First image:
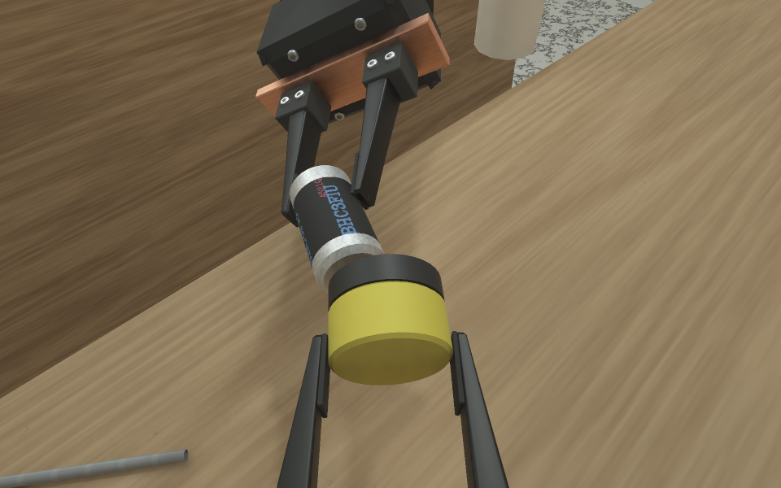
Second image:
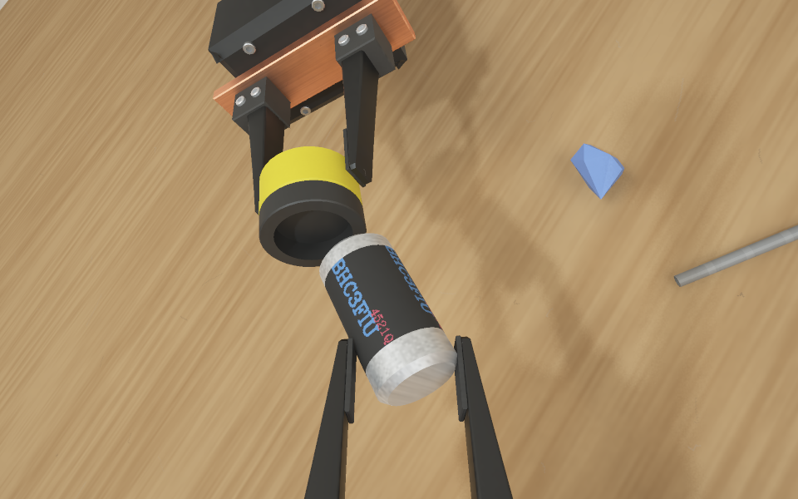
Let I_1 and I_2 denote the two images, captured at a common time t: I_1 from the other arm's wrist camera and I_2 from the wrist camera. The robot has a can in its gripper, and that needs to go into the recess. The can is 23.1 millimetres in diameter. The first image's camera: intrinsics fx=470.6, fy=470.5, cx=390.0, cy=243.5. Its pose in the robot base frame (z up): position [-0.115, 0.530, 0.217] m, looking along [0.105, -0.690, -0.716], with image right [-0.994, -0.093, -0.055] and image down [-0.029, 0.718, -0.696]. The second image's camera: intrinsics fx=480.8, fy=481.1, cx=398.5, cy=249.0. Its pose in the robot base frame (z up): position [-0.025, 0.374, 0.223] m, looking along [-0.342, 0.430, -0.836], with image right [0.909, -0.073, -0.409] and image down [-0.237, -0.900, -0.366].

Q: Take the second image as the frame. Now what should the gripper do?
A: Tilt the can's rear end 16° left and 2° to the far side, pivoting on its leading end. Move the can 11.2 mm left and 0.6 mm to the near side. Then push it straight in.
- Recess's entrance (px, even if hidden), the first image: (384, 285)
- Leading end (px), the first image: (353, 274)
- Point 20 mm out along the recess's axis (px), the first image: (380, 232)
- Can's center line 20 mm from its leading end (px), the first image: (336, 232)
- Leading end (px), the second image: (353, 256)
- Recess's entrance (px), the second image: (314, 236)
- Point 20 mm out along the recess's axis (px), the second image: (318, 291)
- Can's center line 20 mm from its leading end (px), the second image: (380, 307)
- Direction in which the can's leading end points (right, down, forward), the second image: [-0.44, -0.71, 0.56]
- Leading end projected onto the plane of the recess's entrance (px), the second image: (350, 234)
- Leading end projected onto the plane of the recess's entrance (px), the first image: (354, 298)

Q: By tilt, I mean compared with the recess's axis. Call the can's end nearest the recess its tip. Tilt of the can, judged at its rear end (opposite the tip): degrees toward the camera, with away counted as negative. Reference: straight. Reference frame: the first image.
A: -7°

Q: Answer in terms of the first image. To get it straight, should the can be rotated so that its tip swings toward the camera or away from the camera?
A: Away from the camera
